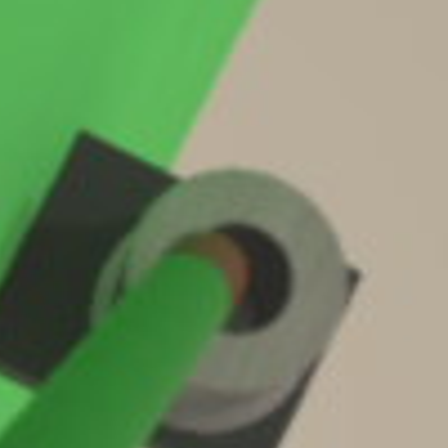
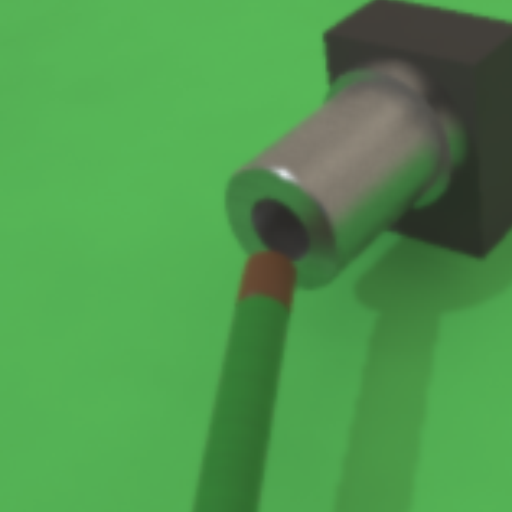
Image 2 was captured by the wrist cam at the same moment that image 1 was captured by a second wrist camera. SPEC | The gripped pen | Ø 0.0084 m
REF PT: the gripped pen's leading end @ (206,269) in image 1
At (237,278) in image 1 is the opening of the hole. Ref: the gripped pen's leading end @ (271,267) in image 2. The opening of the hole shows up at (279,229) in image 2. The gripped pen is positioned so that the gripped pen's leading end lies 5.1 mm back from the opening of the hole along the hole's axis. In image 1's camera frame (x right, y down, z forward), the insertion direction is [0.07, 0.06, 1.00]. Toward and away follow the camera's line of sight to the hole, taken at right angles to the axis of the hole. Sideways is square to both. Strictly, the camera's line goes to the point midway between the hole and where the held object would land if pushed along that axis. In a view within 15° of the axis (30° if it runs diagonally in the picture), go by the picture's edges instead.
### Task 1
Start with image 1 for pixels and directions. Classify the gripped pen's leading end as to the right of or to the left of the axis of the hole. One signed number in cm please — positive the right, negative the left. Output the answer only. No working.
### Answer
-0.37

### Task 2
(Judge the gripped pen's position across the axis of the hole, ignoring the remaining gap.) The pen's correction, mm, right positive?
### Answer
3.7 mm

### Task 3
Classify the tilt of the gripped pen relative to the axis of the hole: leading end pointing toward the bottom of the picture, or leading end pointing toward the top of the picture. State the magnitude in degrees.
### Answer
23° up

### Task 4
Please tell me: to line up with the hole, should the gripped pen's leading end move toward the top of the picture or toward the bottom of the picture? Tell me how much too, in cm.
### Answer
0.01 cm down

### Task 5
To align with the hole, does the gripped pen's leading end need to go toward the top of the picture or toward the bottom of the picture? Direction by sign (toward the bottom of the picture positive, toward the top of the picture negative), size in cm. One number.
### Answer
+0.01

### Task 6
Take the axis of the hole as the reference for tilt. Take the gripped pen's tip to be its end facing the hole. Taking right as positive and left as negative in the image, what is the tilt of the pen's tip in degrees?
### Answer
17°
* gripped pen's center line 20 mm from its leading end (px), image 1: (162,326)
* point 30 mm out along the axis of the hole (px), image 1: (284,219)
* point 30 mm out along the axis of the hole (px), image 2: (152,341)
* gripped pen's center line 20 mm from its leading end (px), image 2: (252,361)
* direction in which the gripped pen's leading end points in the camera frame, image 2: [0.00, -0.68, 0.73]
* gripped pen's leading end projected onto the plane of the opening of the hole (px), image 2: (291,249)
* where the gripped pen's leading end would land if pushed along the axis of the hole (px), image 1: (201,277)
